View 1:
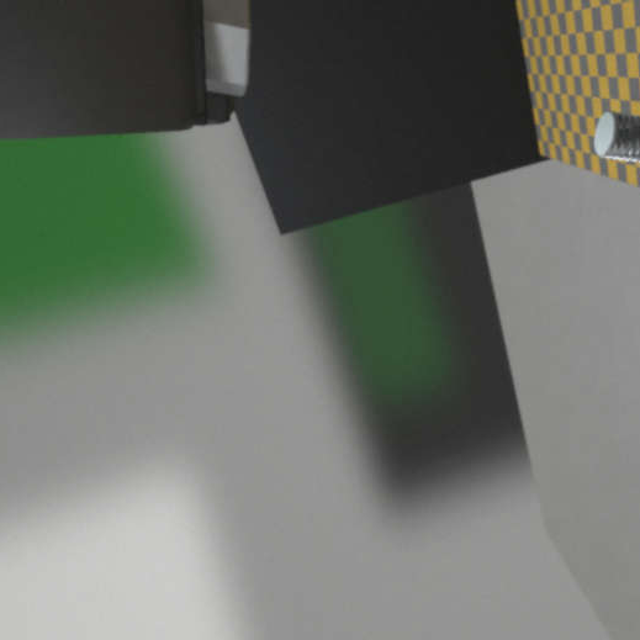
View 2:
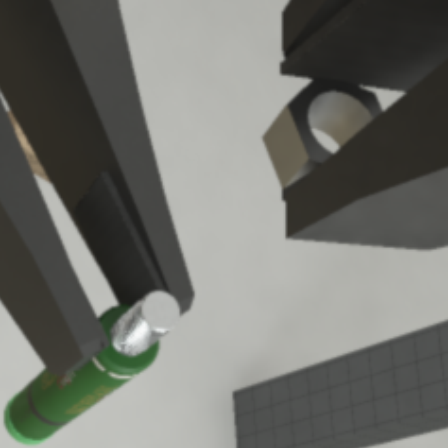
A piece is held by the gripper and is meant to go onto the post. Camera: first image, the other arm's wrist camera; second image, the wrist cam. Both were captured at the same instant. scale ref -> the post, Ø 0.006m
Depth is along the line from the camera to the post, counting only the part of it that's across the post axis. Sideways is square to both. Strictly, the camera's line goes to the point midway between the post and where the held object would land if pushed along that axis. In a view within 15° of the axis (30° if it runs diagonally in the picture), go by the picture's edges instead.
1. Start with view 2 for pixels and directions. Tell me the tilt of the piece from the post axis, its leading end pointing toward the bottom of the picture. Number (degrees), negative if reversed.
+8
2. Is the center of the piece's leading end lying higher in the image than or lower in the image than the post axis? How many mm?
0 mm
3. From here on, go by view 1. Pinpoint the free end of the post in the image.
(603, 133)
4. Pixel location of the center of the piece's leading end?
(246, 45)
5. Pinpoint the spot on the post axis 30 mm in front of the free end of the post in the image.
(377, 99)
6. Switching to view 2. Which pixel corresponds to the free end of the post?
(161, 310)
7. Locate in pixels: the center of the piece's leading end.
(313, 158)
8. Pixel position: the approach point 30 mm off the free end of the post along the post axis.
(269, 222)
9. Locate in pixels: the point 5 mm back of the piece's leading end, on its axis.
(342, 125)
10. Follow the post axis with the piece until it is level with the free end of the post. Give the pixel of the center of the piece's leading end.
(138, 311)
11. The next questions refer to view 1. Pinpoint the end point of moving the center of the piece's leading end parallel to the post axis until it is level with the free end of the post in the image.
(608, 106)
